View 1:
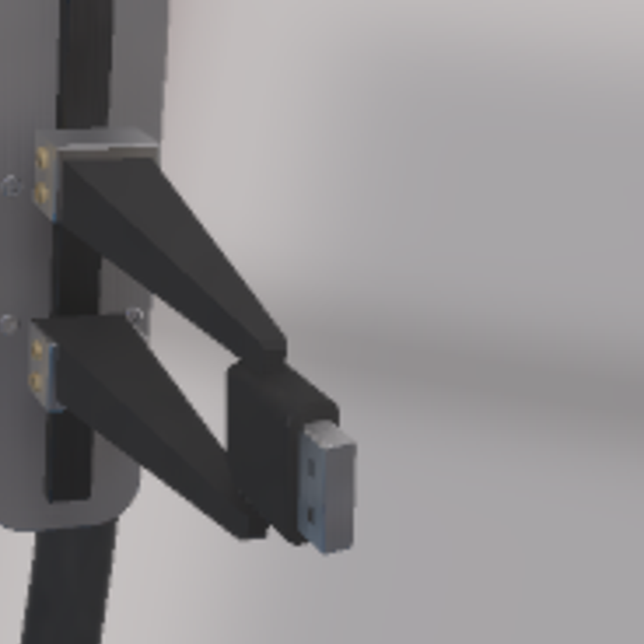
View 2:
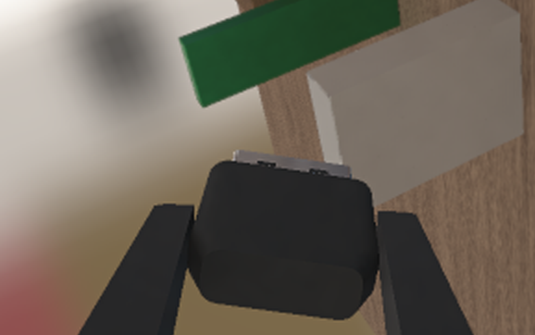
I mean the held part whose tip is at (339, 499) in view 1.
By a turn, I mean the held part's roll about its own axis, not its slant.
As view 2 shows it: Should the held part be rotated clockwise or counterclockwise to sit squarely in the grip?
Counterclockwise
